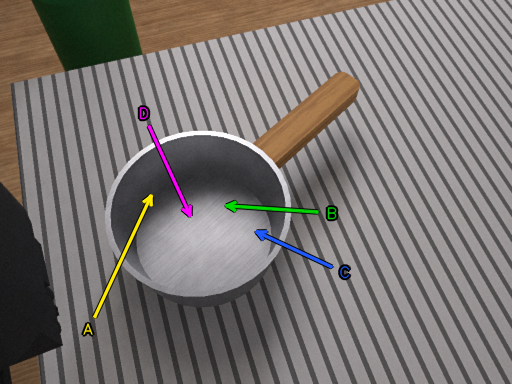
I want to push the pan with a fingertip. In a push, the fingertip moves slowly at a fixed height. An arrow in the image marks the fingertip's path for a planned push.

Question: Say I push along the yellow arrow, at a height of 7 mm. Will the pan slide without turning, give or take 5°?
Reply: No.
